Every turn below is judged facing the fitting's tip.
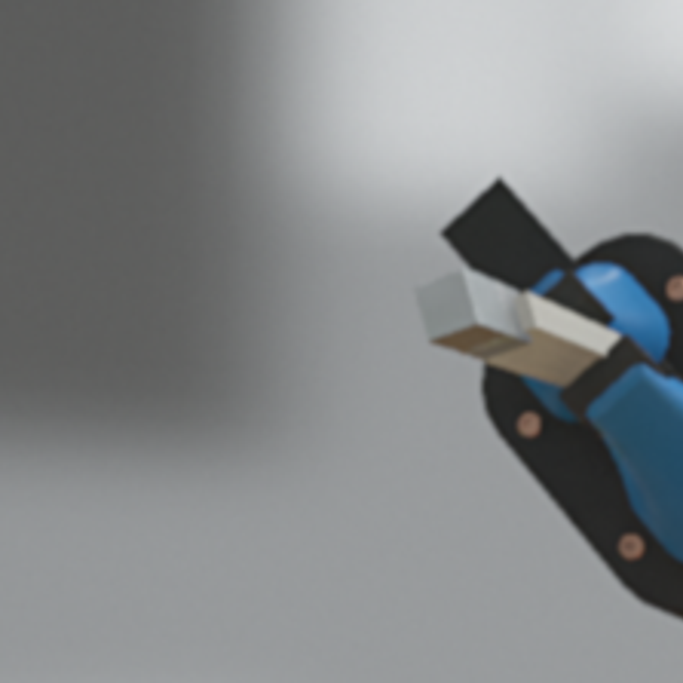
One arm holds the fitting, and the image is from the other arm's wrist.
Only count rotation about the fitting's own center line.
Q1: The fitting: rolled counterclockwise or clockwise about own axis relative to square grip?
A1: clockwise

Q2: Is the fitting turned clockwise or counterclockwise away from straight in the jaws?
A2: clockwise
